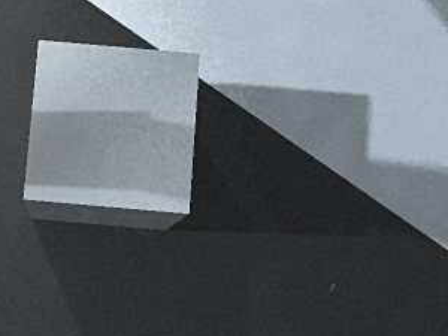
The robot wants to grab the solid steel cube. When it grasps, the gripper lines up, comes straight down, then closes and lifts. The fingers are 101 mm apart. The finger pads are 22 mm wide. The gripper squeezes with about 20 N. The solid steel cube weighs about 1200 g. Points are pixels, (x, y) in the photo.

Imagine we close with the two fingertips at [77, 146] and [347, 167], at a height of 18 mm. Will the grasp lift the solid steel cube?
No
